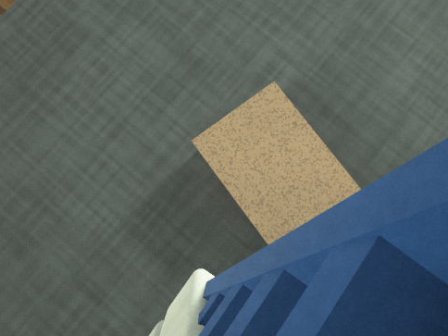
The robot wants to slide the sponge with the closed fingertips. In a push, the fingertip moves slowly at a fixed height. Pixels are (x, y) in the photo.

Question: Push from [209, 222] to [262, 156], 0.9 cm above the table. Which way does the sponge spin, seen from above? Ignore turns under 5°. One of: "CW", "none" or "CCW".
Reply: CW
